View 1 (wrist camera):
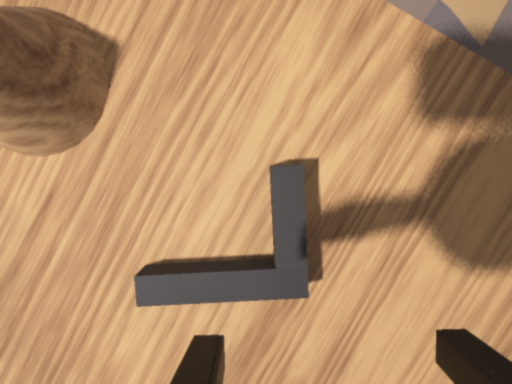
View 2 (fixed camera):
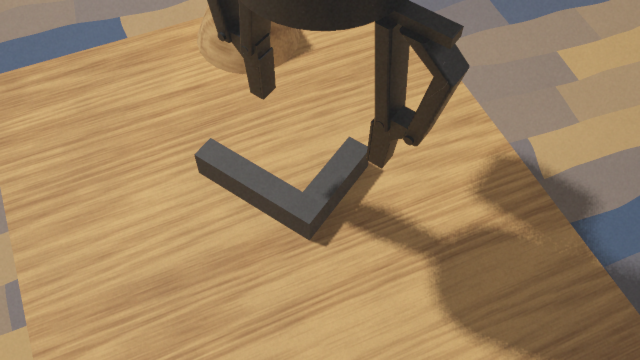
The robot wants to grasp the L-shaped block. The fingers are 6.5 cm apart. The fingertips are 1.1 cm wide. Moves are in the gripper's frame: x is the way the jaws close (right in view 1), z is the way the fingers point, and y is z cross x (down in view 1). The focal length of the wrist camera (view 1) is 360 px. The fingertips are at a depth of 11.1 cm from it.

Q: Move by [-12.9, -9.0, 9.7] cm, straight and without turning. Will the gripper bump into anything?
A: Yes

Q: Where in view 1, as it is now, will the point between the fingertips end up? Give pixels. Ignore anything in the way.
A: [60, 106]
